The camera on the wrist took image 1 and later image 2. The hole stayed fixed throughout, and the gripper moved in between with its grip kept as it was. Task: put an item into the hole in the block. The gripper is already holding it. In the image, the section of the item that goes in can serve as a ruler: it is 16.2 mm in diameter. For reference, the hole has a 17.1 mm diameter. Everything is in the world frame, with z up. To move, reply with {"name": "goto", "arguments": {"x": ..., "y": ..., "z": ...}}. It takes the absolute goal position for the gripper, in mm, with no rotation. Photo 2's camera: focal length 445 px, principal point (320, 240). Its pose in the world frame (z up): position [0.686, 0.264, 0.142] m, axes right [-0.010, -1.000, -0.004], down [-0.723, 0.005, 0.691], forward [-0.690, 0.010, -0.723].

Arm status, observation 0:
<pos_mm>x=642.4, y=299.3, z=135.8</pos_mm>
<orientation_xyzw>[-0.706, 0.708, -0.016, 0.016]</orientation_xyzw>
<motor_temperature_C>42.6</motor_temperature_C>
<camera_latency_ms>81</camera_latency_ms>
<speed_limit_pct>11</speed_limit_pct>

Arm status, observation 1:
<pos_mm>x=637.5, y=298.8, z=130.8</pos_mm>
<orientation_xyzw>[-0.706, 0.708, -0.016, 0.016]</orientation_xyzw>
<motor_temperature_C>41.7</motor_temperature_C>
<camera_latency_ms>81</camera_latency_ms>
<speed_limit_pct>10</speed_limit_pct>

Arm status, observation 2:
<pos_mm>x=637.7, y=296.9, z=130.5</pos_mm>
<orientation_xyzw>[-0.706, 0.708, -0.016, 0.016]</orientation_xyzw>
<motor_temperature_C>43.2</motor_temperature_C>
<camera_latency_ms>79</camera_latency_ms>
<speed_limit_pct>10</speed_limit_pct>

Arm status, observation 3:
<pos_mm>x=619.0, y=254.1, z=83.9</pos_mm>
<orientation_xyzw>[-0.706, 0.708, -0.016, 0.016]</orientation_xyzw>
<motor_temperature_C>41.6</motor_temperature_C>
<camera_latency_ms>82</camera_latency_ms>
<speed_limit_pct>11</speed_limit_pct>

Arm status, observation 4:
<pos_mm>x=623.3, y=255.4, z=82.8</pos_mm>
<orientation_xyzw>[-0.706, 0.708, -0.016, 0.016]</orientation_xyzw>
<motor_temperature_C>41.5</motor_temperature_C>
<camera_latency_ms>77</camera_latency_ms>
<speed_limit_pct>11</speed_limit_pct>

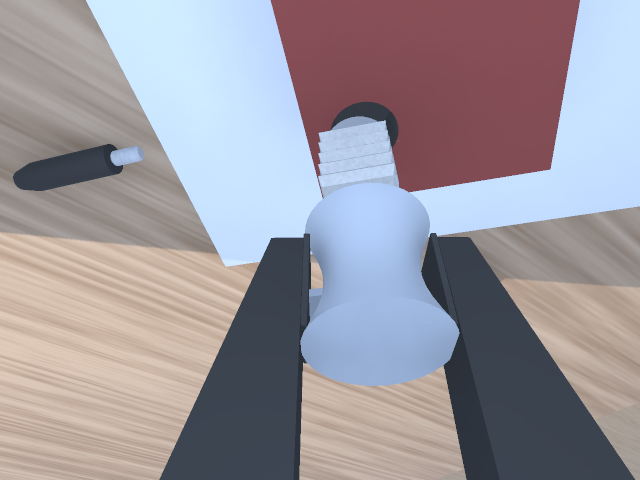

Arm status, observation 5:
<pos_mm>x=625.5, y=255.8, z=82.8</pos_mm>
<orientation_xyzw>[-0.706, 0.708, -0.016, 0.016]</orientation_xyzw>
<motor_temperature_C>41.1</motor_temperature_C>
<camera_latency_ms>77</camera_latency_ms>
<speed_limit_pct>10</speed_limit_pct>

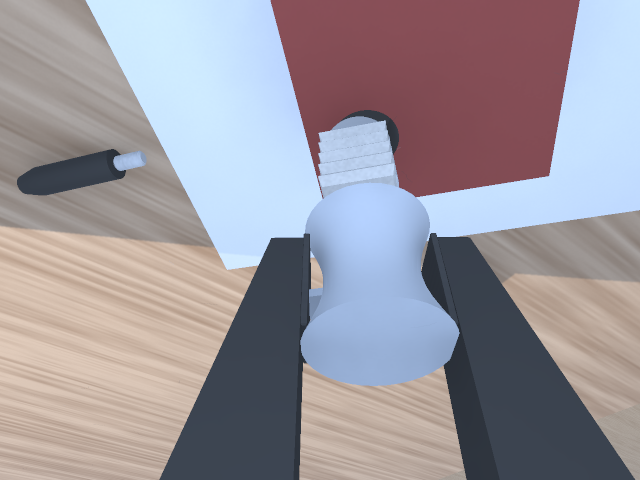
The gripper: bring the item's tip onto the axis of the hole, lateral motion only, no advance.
{"name": "goto", "arguments": {"x": 625.6, "y": 253.8, "z": 82.8}}
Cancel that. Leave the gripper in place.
{"name": "goto", "arguments": {"x": 625.5, "y": 255.8, "z": 82.8}}
